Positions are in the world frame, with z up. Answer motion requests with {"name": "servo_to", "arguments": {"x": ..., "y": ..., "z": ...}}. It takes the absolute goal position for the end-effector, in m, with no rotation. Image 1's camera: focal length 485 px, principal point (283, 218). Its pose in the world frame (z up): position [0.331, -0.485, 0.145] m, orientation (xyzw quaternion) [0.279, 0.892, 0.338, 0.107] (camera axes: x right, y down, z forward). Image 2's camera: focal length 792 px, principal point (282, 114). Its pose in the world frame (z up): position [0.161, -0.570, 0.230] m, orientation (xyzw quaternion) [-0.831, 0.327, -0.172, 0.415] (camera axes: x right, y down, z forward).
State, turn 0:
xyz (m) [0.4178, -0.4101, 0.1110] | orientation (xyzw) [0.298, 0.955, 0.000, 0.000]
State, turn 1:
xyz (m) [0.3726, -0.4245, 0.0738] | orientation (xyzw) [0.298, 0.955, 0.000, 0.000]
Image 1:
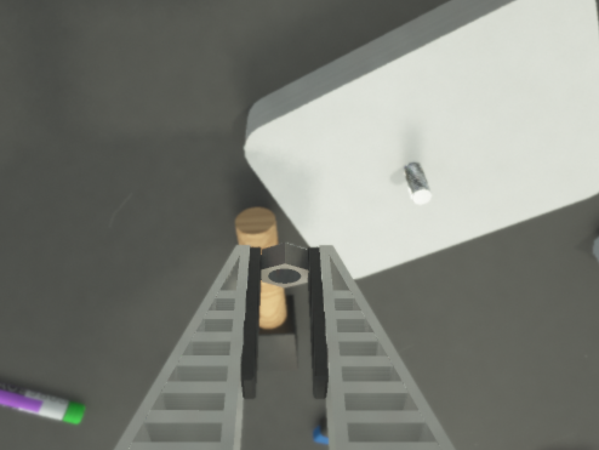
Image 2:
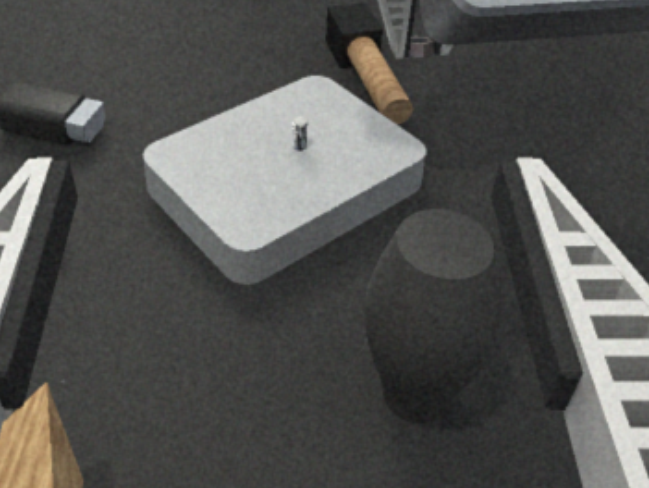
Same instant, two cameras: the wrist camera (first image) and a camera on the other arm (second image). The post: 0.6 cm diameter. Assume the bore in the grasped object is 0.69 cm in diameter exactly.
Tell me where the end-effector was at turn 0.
[0.4178, -0.4101, 0.1110]
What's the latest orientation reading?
[0.298, 0.955, 0.000, 0.000]
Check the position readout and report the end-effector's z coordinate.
0.0738
